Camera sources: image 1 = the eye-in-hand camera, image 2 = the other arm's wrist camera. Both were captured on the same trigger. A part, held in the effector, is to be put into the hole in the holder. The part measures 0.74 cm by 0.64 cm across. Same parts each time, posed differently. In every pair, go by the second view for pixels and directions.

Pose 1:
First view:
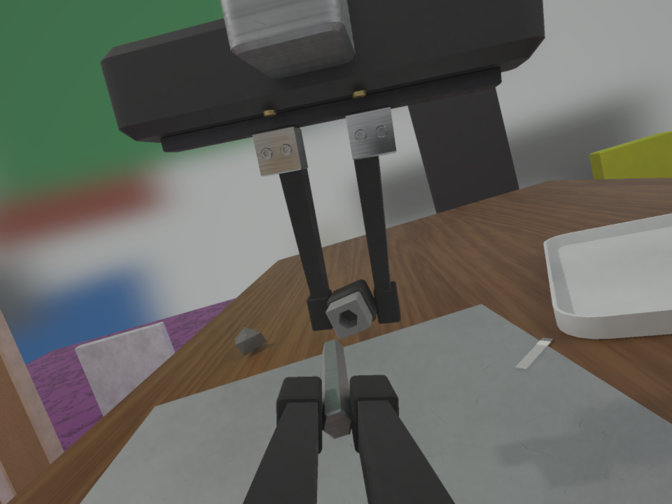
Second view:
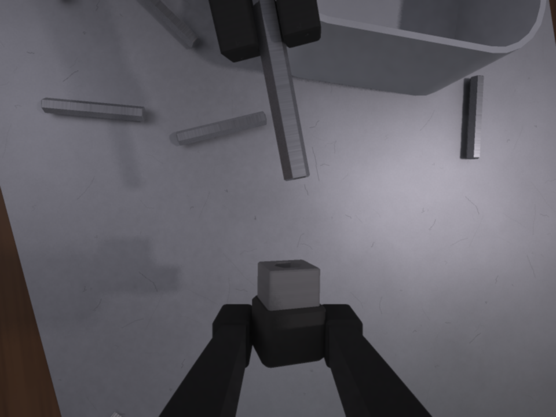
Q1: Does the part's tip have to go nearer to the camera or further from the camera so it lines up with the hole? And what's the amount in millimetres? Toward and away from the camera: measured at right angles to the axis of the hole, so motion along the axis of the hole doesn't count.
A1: Nearer, 1.5 mm
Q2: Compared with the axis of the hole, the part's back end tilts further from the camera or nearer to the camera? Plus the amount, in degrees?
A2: Nearer, 3°
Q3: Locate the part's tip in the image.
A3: (297, 179)

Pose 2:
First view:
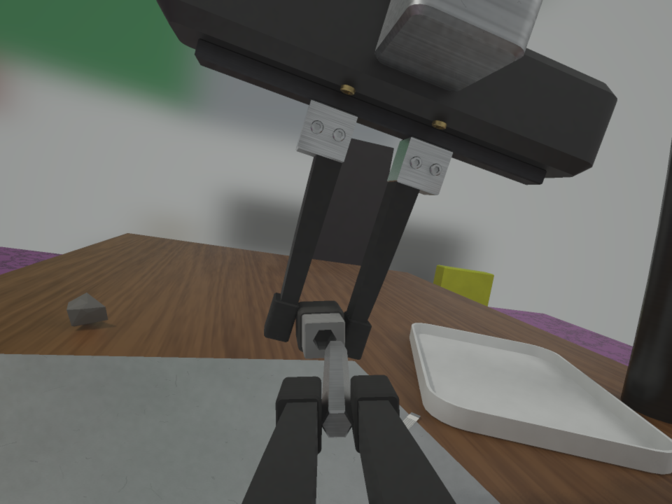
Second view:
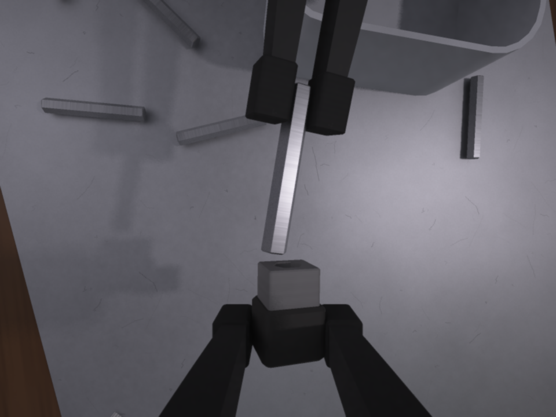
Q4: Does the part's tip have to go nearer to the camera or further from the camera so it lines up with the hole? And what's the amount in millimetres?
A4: Nearer, 1.3 mm
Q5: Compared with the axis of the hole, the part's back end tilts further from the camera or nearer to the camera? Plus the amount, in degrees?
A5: Further, 2°
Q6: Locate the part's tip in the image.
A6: (273, 252)

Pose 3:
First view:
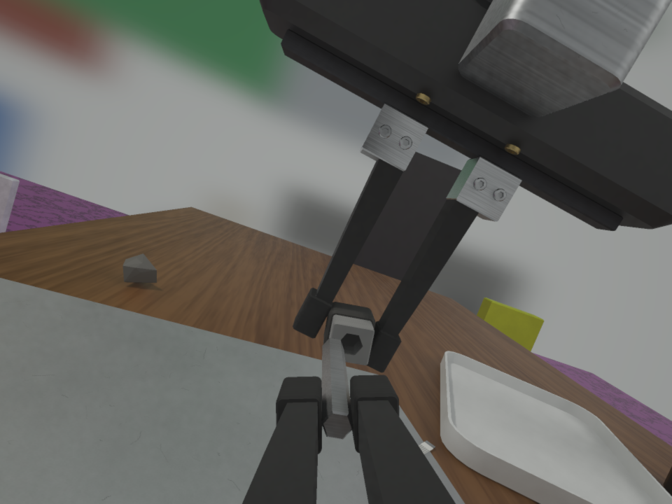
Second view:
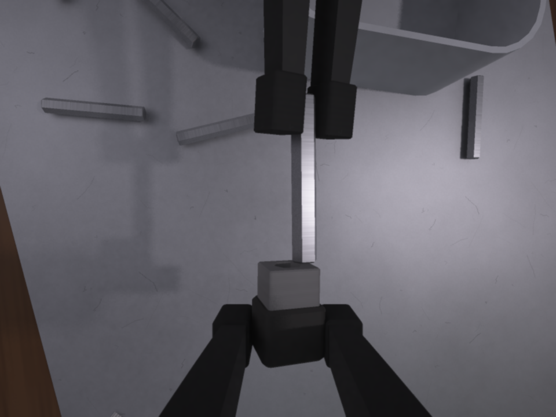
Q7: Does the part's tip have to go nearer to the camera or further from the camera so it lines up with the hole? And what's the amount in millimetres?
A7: Nearer, 3.8 mm
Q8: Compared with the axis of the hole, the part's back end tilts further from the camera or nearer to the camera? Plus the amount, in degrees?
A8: Further, 1°
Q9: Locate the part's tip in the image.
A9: (304, 261)

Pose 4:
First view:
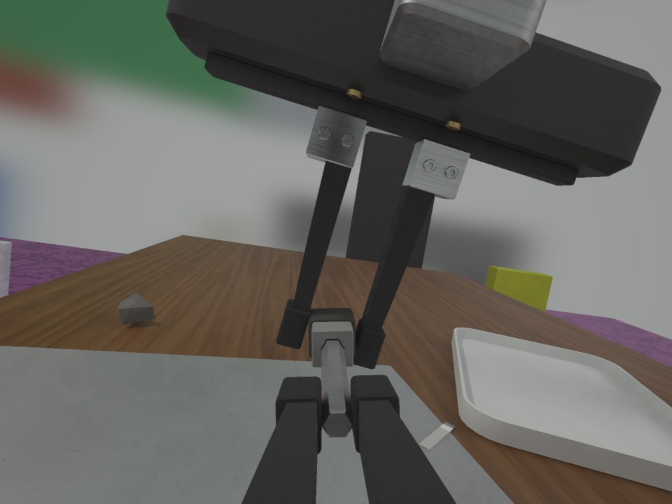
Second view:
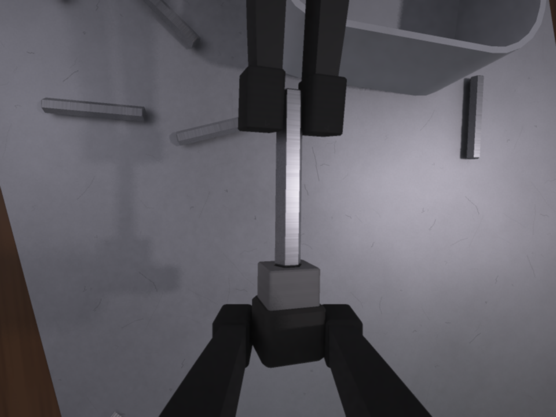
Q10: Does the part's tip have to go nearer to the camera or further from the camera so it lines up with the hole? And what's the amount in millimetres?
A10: 0.0 mm
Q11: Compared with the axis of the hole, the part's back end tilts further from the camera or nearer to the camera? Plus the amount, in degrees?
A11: 0°
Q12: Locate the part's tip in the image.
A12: (287, 264)

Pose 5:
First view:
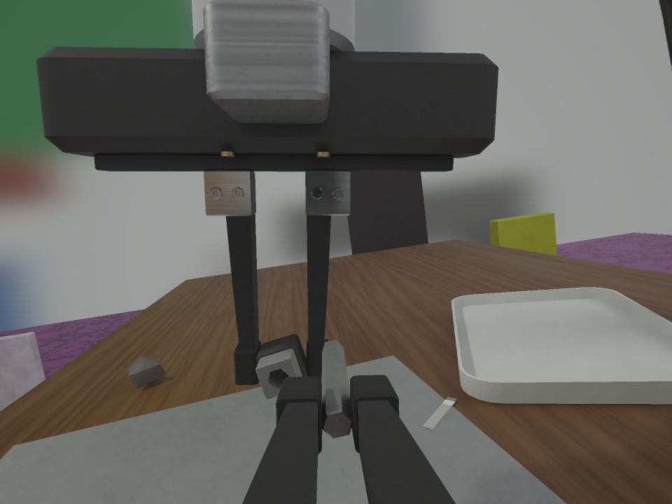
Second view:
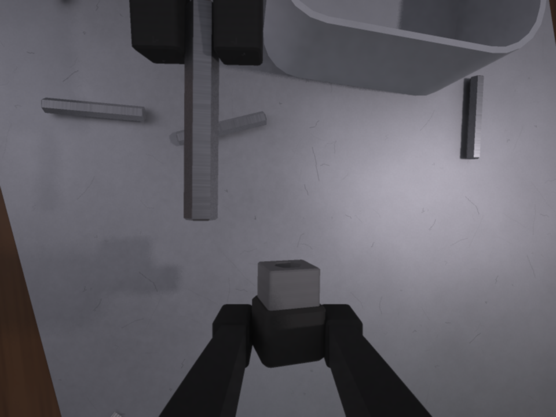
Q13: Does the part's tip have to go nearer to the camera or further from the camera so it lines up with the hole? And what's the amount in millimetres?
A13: Further, 14.2 mm
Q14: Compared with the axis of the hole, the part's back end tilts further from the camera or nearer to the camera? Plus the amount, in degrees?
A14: 0°
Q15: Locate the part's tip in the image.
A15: (200, 219)
